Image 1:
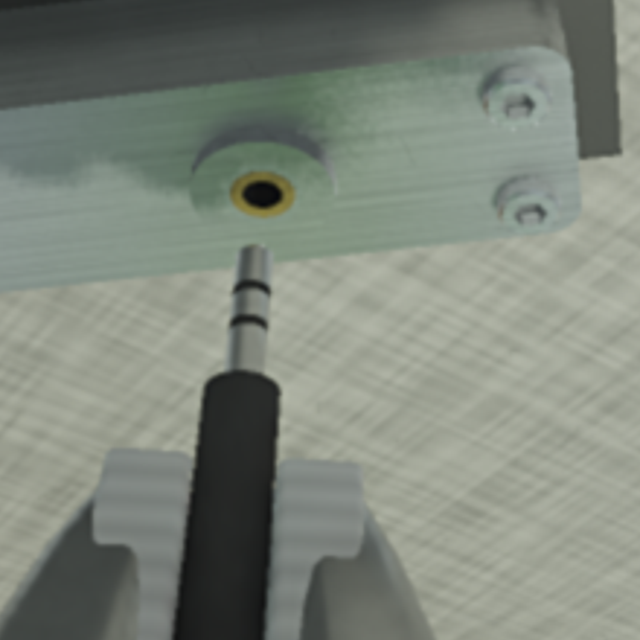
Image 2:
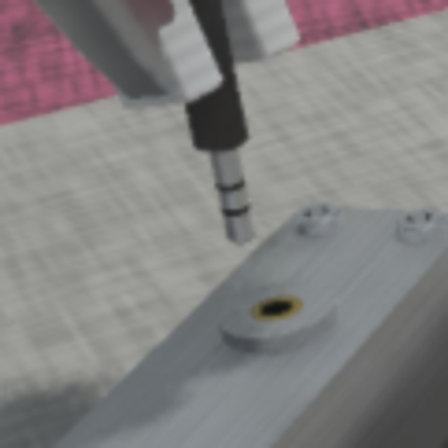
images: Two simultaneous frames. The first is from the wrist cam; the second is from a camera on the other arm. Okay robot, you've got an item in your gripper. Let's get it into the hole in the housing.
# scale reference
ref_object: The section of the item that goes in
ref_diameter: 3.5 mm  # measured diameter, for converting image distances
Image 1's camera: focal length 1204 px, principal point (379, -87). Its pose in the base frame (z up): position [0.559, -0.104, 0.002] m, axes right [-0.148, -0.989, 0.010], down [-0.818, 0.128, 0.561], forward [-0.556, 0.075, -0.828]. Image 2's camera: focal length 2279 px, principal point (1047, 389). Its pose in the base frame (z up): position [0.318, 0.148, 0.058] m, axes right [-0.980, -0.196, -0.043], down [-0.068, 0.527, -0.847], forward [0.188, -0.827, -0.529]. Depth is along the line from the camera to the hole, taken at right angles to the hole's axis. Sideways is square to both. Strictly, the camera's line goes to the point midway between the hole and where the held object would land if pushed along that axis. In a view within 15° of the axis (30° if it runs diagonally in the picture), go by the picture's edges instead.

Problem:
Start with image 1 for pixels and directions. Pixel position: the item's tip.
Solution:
(255, 252)

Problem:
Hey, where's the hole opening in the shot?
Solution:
(262, 194)

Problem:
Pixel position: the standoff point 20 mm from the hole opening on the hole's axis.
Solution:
(246, 367)

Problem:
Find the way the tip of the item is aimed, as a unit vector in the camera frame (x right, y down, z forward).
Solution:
[0.00, -0.61, 0.79]

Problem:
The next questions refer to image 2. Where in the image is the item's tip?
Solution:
(242, 239)

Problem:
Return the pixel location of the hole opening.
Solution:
(276, 308)

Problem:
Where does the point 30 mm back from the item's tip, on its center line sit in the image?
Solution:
(195, 21)

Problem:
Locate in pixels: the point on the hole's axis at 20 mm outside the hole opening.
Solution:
(240, 169)

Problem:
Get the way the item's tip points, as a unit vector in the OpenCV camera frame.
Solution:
[-0.01, 0.83, 0.55]

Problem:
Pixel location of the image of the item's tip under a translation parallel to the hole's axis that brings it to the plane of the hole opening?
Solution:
(259, 305)

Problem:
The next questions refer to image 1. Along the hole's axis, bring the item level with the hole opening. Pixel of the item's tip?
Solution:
(262, 175)

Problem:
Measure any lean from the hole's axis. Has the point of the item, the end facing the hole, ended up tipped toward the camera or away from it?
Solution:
Toward the camera

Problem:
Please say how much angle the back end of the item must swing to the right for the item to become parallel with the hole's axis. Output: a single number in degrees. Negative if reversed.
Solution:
0

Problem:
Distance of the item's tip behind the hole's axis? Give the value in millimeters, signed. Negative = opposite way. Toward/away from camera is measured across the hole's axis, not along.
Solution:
-3

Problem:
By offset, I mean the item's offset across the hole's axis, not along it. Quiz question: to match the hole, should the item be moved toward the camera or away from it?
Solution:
Away from it

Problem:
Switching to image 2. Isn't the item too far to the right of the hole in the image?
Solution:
No

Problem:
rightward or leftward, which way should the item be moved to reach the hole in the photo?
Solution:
rightward
